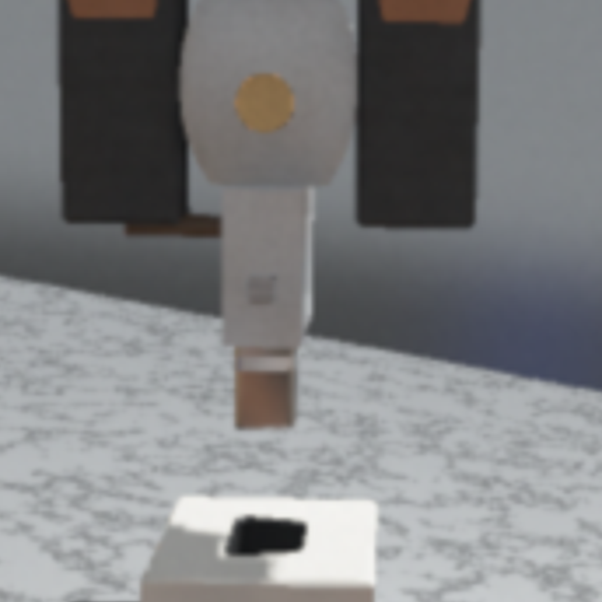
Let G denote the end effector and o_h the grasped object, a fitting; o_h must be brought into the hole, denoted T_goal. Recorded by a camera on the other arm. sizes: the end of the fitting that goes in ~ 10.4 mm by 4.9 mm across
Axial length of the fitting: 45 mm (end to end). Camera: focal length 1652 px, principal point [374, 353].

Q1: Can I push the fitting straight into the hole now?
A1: Yes. It's lined up and straight, so guide it straight in.
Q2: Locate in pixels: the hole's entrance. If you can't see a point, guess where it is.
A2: [267, 535]
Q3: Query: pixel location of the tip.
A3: [268, 417]
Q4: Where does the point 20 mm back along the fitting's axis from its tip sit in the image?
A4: [270, 173]
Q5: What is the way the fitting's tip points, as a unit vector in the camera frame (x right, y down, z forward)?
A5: [-0.02, 0.98, 0.17]
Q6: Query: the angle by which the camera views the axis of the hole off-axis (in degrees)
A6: 73 deg
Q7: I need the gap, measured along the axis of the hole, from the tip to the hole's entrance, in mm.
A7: 10.0 mm
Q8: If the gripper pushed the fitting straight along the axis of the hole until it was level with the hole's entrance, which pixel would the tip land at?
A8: [267, 535]
